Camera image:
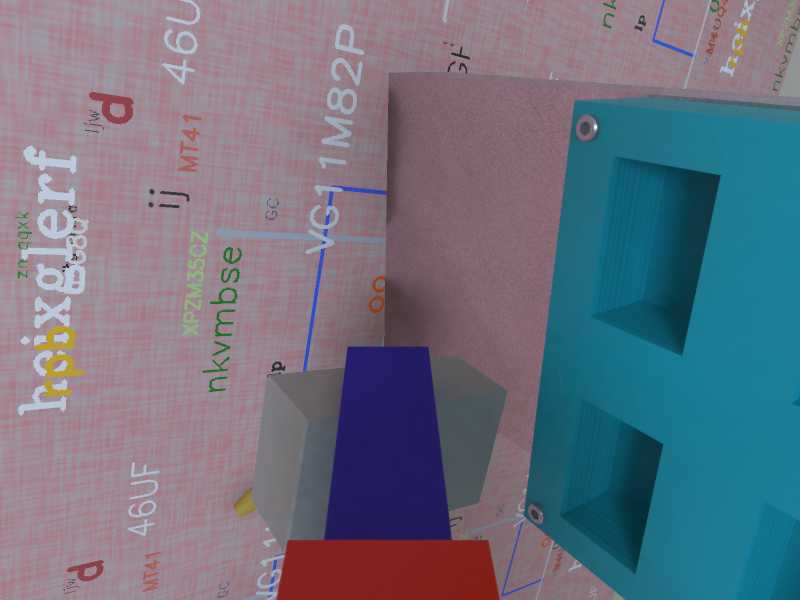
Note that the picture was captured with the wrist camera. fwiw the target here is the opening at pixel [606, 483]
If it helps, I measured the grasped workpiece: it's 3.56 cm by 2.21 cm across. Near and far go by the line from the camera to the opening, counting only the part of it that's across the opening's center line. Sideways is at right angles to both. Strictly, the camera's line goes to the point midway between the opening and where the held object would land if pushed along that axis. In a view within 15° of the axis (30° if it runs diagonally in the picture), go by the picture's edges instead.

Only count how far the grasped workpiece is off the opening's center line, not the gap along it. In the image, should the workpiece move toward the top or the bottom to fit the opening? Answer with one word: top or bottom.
bottom
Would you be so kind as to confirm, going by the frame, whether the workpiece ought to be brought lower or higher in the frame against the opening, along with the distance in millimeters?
Lower, 27.1 mm
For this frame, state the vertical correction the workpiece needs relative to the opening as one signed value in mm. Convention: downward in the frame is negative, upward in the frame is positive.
-27.1 mm
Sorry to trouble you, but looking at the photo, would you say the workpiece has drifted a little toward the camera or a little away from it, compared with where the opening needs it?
away
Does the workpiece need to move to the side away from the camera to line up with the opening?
No
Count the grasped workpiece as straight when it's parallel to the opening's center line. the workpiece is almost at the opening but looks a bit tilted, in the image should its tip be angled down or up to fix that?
its tip should be angled up.
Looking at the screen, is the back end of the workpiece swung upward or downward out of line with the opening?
upward
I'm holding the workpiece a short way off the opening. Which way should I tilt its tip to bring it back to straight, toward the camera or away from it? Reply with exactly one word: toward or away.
toward
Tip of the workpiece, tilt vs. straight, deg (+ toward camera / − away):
-6.8°
